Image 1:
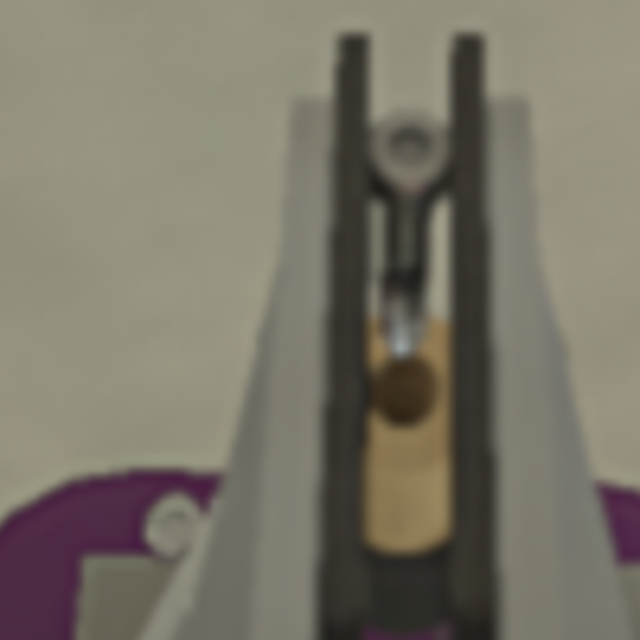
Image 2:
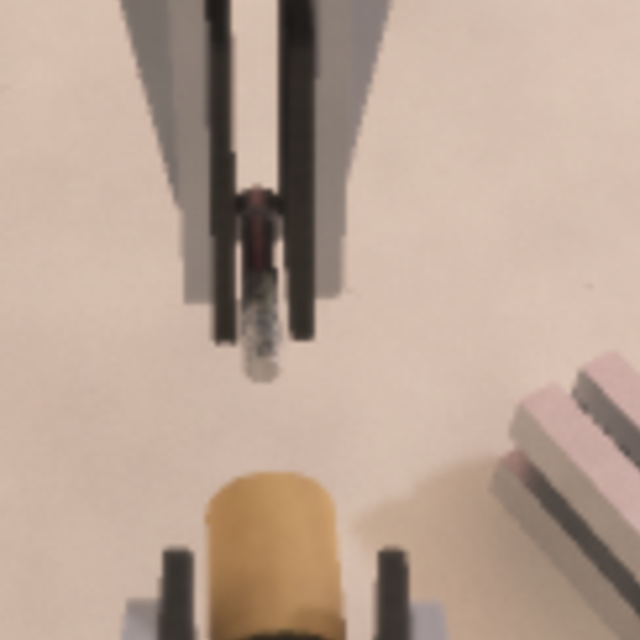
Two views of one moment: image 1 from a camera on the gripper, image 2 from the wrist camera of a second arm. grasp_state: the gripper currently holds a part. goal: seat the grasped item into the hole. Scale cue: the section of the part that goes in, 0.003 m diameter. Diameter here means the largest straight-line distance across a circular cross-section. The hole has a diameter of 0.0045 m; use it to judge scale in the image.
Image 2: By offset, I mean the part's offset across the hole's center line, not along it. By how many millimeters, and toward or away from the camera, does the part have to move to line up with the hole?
1 mm away from the camera.

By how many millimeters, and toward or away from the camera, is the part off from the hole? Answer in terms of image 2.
1 mm toward the camera.

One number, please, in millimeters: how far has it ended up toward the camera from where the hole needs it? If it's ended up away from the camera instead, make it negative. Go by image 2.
+1 mm

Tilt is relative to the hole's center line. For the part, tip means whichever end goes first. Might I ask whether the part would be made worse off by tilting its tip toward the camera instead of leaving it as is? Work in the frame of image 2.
Yes
